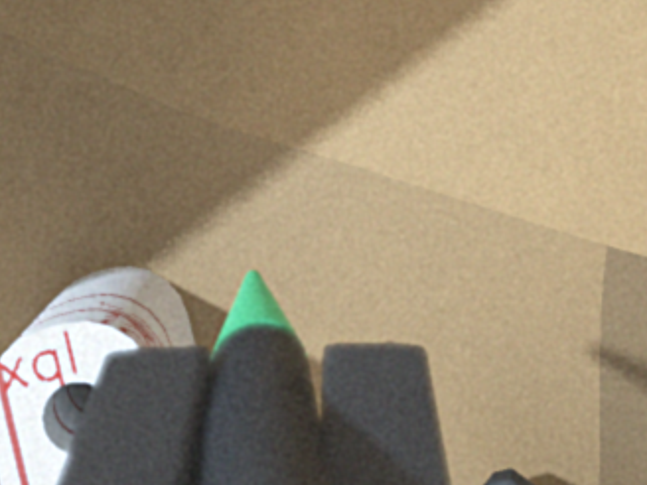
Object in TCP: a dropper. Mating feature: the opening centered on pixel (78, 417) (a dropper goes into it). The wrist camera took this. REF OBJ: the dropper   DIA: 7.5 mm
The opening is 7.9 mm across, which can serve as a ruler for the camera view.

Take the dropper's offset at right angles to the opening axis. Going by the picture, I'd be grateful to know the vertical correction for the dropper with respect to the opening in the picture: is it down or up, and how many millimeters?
Down, 18.7 mm
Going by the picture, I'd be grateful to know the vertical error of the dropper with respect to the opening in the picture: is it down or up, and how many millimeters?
Up, 18.7 mm
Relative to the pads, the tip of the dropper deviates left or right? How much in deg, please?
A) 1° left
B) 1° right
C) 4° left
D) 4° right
C
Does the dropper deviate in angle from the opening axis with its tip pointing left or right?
left
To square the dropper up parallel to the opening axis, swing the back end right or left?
left
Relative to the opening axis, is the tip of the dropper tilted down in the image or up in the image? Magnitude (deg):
up, 2°
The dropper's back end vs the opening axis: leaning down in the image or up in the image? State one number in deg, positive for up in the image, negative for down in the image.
-2
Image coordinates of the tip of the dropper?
(253, 277)
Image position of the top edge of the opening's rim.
(78, 381)
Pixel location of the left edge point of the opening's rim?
(41, 418)
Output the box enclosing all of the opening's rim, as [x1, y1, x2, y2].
[41, 381, 114, 454]
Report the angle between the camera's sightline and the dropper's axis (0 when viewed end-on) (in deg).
12°
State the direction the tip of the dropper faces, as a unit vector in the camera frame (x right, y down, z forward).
[-0.09, 0.03, 1.00]
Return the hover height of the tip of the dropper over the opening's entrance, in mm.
21.1 mm
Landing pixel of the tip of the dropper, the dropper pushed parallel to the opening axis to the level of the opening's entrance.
(264, 243)
